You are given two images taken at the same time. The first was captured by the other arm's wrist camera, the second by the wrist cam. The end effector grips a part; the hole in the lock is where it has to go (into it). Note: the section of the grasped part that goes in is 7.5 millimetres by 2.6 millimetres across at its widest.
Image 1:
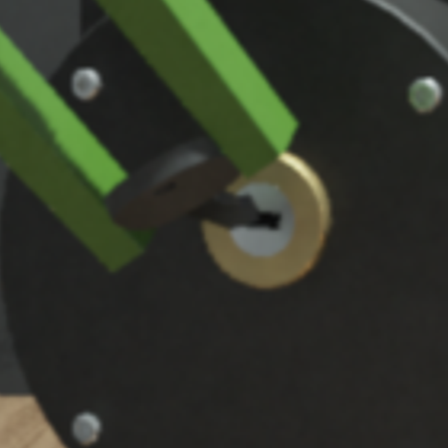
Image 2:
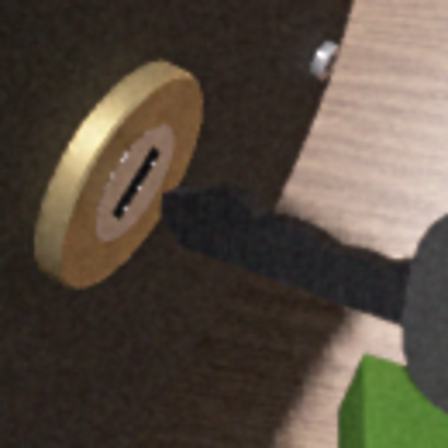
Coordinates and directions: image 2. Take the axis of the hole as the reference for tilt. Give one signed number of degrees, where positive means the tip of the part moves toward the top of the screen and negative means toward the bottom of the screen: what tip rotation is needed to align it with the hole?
8
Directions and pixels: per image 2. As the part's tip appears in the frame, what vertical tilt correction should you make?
Tip tilted up
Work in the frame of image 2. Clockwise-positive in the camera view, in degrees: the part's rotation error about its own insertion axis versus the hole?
-34°
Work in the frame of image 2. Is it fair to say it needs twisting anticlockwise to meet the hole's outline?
No
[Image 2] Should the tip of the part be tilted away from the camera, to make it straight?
No
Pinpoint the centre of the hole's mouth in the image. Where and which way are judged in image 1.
[260, 220]
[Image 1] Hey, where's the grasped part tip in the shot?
[250, 215]
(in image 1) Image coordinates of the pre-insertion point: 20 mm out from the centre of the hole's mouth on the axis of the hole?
[209, 230]
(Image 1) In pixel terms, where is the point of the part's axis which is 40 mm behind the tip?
[172, 184]
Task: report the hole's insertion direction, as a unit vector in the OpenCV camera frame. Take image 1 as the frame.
[0.44, -0.15, 0.88]
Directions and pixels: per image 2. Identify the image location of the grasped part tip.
[168, 200]
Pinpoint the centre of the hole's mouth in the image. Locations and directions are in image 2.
[136, 182]
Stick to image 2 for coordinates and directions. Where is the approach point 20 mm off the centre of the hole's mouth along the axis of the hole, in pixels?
[300, 274]
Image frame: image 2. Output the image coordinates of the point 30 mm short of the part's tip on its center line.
[431, 292]
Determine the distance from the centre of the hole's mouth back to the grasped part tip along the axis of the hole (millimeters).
4 mm
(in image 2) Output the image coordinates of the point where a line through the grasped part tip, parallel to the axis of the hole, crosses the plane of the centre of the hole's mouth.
[132, 180]
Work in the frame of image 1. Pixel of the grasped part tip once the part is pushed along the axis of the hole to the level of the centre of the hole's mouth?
[261, 213]
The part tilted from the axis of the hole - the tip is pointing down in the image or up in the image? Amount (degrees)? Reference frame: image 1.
Down, 10°
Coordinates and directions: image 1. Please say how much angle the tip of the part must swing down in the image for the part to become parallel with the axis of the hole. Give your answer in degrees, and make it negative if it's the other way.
-10
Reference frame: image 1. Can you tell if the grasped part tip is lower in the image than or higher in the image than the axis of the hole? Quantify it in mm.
Higher, 1 mm
